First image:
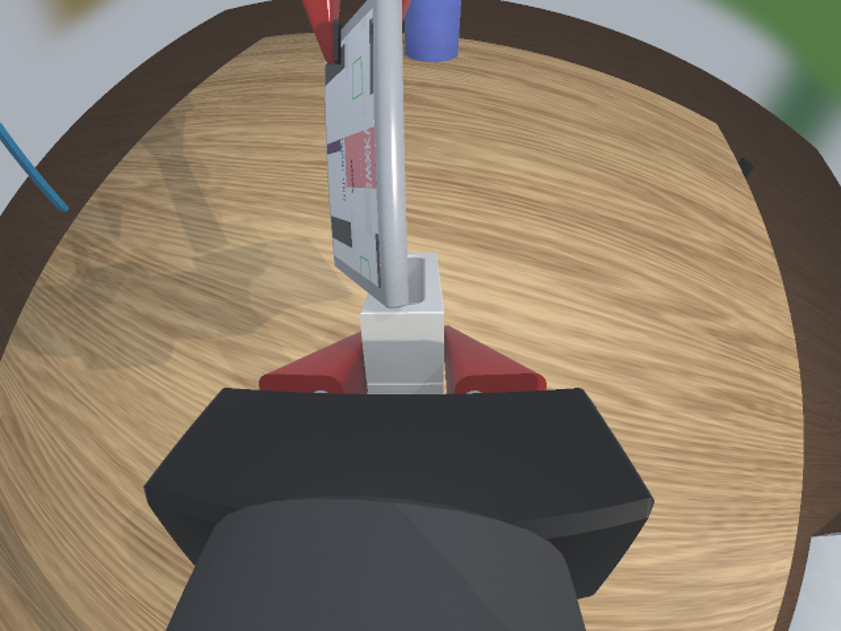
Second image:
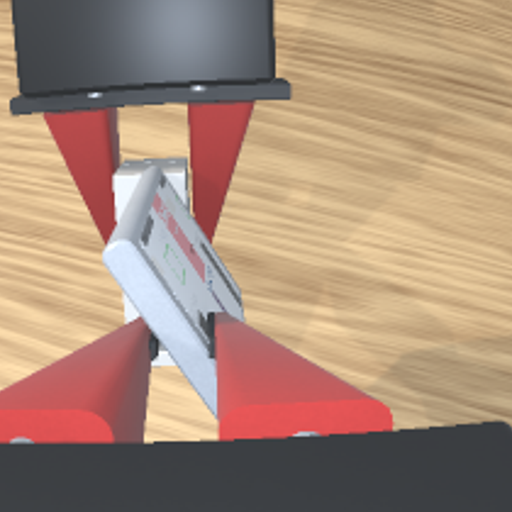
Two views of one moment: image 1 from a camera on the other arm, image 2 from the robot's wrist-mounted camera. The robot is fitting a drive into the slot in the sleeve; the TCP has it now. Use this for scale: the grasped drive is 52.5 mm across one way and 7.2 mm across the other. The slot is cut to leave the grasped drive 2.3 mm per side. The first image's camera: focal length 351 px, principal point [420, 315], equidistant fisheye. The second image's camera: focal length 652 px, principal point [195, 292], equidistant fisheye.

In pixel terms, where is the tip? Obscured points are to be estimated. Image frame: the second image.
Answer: [192, 235]

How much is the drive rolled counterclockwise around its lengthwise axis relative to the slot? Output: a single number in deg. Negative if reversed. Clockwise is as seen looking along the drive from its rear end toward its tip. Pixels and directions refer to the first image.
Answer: 30

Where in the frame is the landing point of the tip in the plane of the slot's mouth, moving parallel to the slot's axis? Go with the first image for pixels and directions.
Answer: [365, 288]

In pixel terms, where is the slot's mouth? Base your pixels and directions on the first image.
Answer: [407, 274]

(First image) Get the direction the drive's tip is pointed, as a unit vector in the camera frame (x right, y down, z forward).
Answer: [0.02, 0.92, 0.40]

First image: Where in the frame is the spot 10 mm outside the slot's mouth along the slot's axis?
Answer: [406, 248]

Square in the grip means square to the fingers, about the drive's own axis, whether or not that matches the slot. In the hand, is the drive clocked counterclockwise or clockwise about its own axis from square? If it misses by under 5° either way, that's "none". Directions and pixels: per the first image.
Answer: counterclockwise

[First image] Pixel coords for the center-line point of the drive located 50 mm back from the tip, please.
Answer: [357, 125]

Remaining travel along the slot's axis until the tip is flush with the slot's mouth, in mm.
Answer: 2.2 mm

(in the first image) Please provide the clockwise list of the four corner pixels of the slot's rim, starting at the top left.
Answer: [397, 256], [423, 255], [423, 304], [382, 304]

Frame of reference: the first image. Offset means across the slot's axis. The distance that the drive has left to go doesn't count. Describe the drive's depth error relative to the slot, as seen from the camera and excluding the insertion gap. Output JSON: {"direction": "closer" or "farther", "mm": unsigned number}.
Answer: {"direction": "closer", "mm": 12.3}

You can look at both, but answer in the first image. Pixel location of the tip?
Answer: [365, 282]

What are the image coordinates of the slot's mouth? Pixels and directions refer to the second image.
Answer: [155, 275]

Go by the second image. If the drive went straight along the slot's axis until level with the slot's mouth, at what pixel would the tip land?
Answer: [192, 233]

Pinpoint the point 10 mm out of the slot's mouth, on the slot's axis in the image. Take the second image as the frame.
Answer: [153, 285]

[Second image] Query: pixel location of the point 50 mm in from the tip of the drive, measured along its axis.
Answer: [188, 290]

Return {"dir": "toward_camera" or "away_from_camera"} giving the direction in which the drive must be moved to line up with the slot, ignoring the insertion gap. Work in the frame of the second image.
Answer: {"dir": "away_from_camera"}

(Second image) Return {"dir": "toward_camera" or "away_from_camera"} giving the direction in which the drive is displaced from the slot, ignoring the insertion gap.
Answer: {"dir": "toward_camera"}
